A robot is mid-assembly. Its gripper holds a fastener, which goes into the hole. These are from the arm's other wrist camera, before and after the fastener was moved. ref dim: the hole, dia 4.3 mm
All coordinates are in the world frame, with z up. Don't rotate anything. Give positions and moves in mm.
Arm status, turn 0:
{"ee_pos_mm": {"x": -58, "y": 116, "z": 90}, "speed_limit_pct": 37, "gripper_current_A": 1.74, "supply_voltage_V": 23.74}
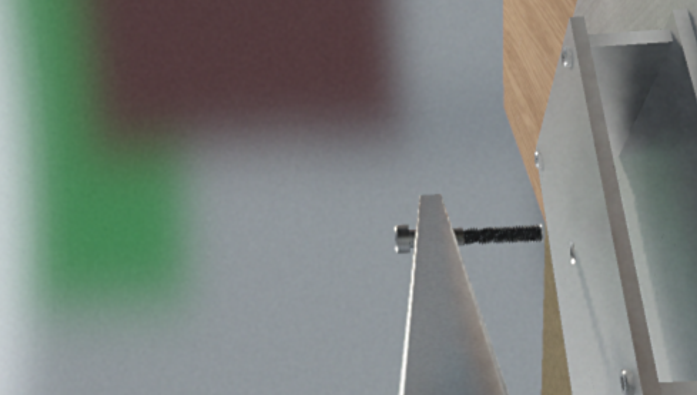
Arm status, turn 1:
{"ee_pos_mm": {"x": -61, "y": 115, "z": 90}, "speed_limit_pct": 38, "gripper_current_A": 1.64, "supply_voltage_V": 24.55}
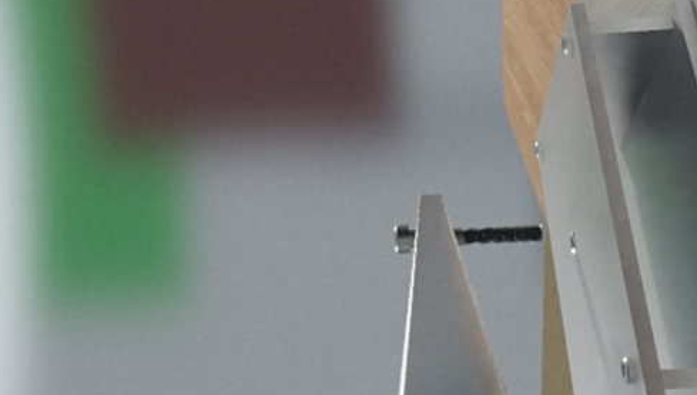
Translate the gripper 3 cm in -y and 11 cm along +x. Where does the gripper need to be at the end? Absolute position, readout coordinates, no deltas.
{"x": 49, "y": 85, "z": 90}

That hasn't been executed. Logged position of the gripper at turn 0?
{"x": -58, "y": 116, "z": 90}

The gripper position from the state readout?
{"x": -61, "y": 115, "z": 90}
